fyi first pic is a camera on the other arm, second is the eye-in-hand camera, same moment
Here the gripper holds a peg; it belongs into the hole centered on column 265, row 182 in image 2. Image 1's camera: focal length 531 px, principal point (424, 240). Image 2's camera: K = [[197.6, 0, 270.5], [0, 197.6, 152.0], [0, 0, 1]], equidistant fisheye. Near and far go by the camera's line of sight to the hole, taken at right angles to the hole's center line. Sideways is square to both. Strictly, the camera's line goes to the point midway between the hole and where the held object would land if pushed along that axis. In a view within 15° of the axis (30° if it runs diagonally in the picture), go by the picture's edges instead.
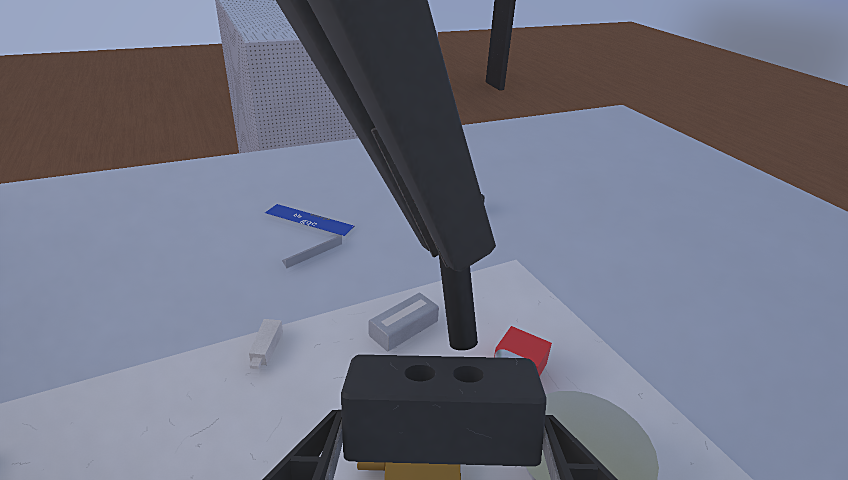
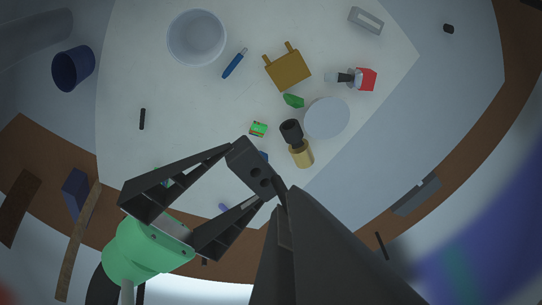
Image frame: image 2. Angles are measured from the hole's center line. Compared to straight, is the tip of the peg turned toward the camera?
No

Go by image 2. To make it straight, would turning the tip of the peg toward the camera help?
Yes

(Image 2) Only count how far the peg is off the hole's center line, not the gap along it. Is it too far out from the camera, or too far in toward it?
Too far in toward the camera, 2.3 mm.

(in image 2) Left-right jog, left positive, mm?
8.1 mm

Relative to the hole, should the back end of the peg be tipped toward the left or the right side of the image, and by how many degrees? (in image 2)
Toward the right side, 2.9 degrees
